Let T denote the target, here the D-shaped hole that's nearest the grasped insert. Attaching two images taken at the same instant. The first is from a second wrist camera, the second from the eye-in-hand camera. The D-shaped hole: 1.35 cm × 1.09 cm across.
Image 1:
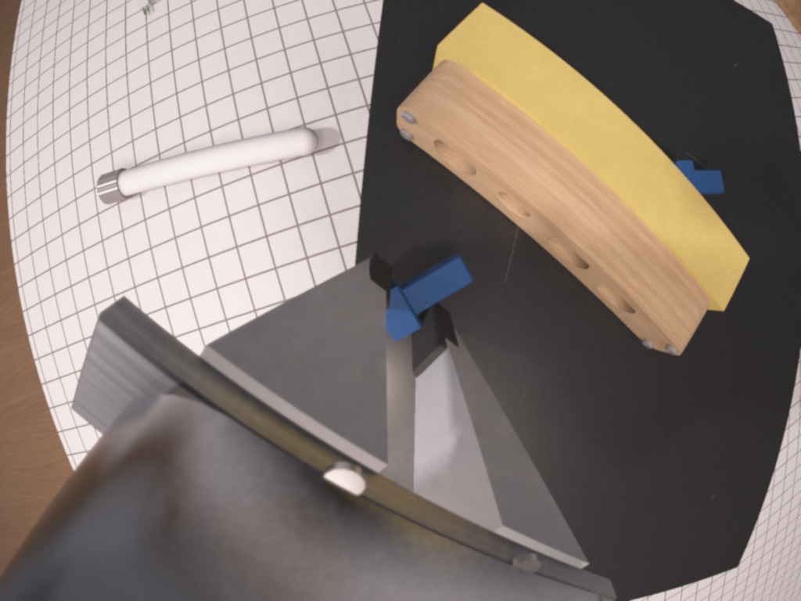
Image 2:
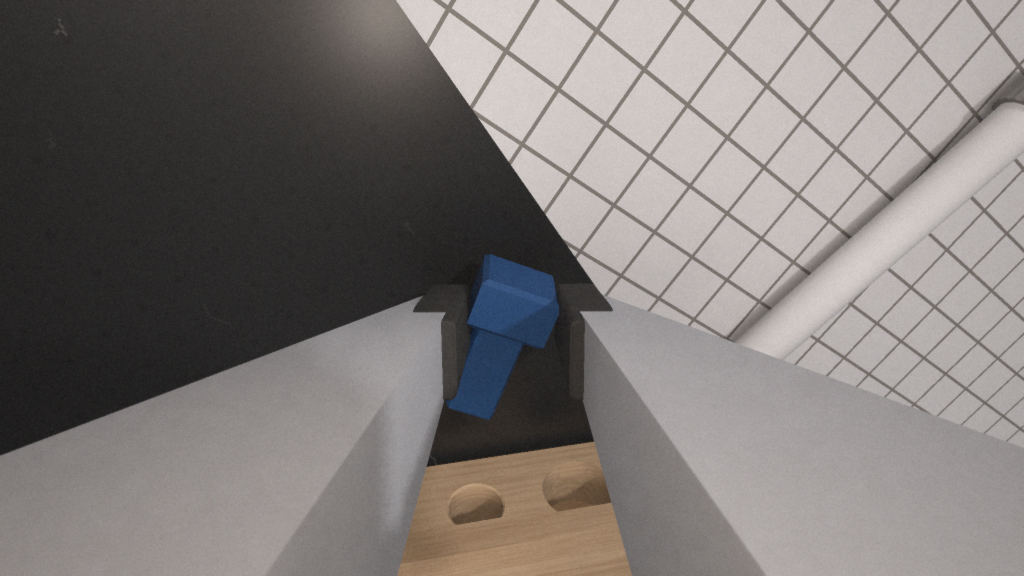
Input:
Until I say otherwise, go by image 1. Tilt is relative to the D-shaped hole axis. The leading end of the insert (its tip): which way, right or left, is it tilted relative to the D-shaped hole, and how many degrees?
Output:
Right, 21°

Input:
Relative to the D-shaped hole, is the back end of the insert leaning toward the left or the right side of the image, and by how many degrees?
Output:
Toward the left side, 21 degrees

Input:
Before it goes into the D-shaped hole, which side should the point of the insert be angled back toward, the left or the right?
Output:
It should be angled back toward the left.

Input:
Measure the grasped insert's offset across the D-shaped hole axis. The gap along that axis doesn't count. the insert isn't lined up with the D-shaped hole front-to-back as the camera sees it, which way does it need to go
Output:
forward, toward the camera

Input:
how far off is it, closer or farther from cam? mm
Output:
farther, 3 mm

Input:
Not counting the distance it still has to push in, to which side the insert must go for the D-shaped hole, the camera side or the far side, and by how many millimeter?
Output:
To the camera side, 3 mm.

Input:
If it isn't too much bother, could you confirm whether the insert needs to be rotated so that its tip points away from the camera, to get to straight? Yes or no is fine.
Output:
No

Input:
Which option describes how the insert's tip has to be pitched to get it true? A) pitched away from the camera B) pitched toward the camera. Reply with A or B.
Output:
B

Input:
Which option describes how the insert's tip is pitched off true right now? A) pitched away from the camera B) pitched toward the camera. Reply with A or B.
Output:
A
